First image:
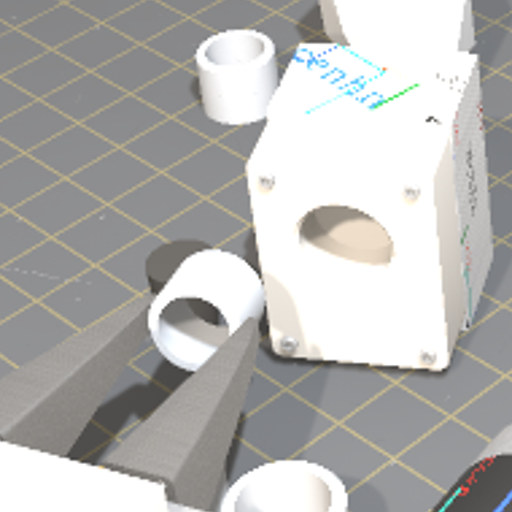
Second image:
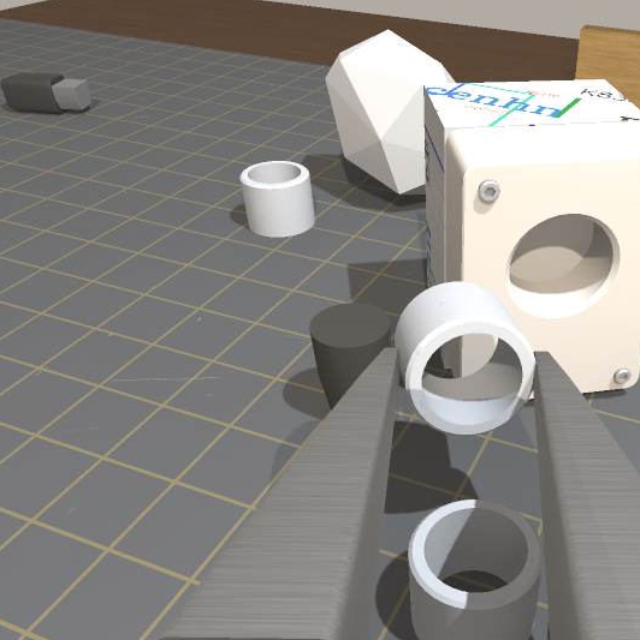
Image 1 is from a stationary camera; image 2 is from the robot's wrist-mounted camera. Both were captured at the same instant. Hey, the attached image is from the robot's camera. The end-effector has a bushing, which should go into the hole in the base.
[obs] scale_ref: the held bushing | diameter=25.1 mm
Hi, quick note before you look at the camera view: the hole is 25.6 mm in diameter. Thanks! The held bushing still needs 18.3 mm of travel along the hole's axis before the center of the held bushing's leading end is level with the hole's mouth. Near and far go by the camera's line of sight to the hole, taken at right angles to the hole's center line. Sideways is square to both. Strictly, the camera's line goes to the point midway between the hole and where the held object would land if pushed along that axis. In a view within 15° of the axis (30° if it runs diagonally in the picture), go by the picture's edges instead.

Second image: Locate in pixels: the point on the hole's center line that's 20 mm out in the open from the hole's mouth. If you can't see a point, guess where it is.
(590,315)
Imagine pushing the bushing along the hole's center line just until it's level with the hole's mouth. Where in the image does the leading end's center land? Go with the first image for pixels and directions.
(239,250)
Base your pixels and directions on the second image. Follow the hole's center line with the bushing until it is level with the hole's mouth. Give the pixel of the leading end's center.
(440,293)
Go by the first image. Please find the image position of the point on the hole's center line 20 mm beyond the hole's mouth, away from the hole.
(323,295)
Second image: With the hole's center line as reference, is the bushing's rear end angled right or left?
Right
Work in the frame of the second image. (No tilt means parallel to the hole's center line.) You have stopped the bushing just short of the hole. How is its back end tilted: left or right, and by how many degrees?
Right, 5°
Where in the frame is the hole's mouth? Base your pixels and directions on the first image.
(343,247)
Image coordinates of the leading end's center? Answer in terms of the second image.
(454,338)
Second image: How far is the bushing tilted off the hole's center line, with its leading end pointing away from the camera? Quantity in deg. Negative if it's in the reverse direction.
+11
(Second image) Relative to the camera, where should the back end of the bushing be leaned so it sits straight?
Away from the camera
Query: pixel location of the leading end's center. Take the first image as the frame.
(219,293)
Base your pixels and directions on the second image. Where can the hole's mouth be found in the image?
(563,268)
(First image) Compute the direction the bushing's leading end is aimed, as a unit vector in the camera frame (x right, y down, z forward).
[0.19, -0.35, 0.92]
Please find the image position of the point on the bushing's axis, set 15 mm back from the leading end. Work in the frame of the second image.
(467,368)
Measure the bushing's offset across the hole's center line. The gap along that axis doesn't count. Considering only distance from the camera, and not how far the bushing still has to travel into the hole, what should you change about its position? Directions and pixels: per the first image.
Move it closer to the camera
